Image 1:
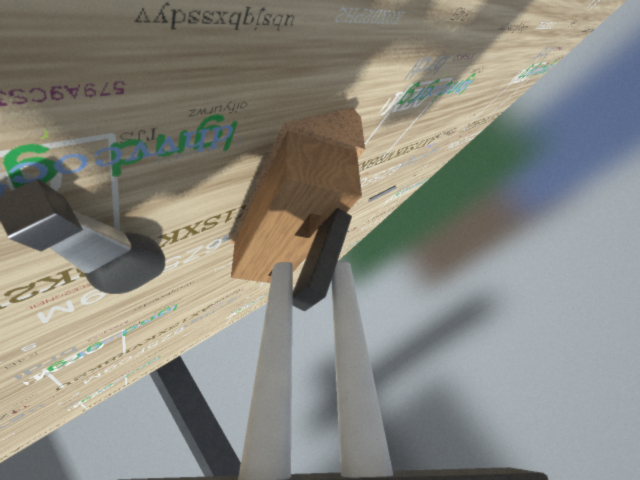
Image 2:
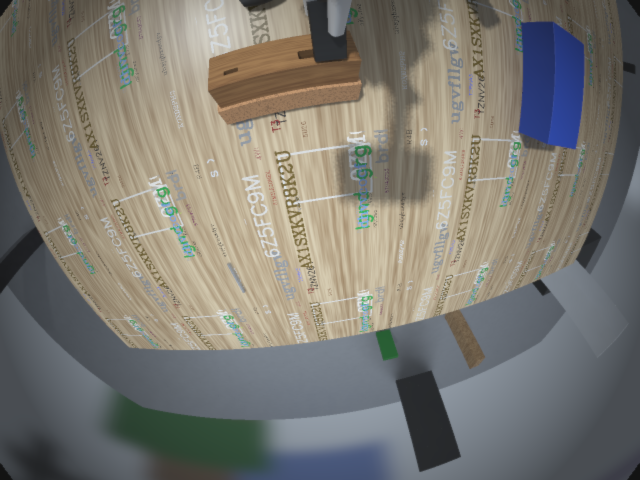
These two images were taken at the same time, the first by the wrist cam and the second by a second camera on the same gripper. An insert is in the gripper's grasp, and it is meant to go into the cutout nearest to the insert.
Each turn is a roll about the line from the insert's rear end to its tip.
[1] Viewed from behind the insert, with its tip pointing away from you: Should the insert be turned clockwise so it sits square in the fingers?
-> no
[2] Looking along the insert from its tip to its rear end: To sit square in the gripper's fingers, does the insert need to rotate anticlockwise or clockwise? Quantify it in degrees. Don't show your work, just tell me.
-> 26 degrees clockwise
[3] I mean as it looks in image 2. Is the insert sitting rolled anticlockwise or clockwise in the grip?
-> clockwise
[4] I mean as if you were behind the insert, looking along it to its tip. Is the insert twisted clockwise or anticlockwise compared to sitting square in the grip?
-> clockwise
